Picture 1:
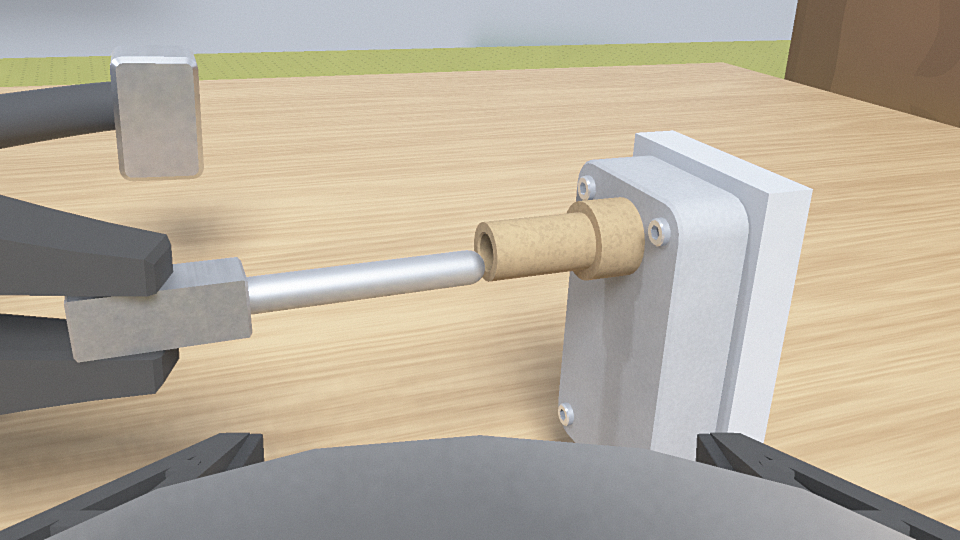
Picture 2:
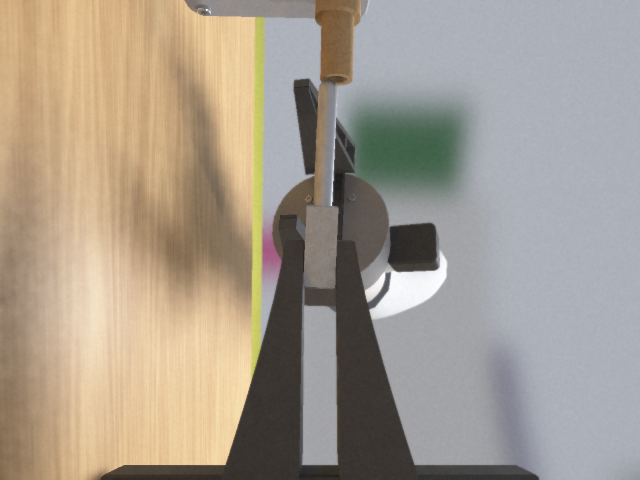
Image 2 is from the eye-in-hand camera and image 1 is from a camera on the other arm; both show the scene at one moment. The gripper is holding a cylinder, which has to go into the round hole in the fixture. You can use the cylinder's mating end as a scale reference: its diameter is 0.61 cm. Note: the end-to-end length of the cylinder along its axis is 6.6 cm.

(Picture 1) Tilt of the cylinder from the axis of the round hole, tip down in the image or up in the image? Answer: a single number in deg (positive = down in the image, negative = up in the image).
-1
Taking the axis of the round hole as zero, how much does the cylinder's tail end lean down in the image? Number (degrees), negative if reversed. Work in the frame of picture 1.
1
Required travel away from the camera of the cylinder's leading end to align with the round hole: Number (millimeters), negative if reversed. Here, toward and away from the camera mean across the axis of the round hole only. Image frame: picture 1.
-1
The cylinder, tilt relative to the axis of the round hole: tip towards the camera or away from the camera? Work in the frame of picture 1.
Towards
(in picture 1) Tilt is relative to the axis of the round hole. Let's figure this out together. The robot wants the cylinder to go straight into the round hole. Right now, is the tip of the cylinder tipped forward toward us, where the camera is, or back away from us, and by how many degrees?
Forward toward us, 2 degrees.
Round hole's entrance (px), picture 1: (485, 251)
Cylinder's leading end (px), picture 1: (483, 265)
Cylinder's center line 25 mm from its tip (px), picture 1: (341, 283)
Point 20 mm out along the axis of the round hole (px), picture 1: (373, 264)
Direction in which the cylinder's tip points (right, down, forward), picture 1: [0.94, -0.12, 0.33]
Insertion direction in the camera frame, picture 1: [0.92, -0.11, 0.37]
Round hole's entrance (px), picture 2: (336, 80)
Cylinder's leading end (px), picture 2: (328, 80)
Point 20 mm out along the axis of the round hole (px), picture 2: (334, 143)
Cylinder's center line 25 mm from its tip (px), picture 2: (324, 158)
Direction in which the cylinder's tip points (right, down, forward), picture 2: [0.05, -1.00, -0.02]
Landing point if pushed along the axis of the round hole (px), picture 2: (328, 79)
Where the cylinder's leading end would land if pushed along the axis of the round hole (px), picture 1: (484, 265)
